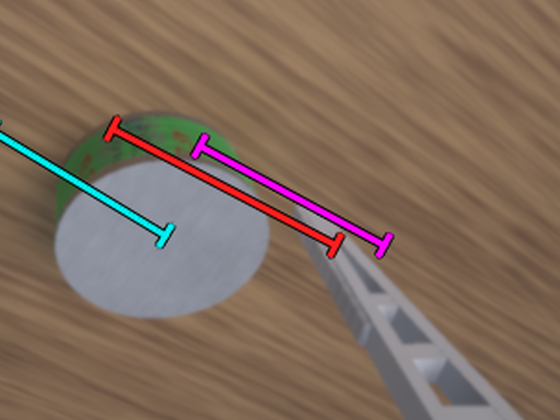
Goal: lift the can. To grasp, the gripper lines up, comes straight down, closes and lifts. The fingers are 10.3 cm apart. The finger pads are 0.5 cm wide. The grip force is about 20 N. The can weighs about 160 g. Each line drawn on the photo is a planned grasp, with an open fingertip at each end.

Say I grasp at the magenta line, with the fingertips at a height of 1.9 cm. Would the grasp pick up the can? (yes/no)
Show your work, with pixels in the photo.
Open fingertips: [199, 146] and [384, 245]
Way in: a finger hits the can at [203, 173].
Answer: no
